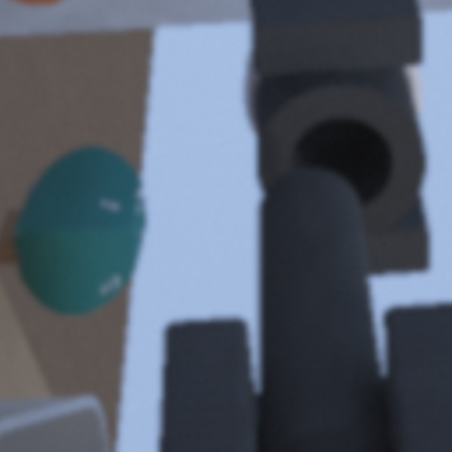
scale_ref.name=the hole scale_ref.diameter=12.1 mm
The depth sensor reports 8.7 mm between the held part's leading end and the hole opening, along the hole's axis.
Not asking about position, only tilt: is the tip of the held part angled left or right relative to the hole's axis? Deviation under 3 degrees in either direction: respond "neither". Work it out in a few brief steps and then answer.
Tip at [308, 208]
30 mm back along its center line: [320, 389]
If it were straight, that would be at [320, 389]
The difference has a component of 0.2 px left
At about 11.32 px/mm, that's 0.2 / 11.32 = 0.0 mm
Its tail end leans asin(0.0 / 30) = 0° that way
=> neither

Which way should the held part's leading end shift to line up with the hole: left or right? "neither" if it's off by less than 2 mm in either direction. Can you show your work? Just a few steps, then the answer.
Tip at [308, 208], hole at [341, 164]
Gap along the axis ≈ 8.7 mm
Pushed straight in, it lands at [305, 168]
Its miss has a component of 35.8 px left
Scale that way ≈ 8.63 px/mm
Offset = 35.8 / 8.63 = 4.1 mm
=> Right
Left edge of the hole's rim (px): [289, 169]
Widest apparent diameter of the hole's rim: 104 px
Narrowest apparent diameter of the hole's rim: 94 px
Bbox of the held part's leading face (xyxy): [269, 172, 347, 243]
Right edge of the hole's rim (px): [393, 159]
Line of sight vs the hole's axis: 29 degrees
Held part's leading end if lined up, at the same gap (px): [346, 204]
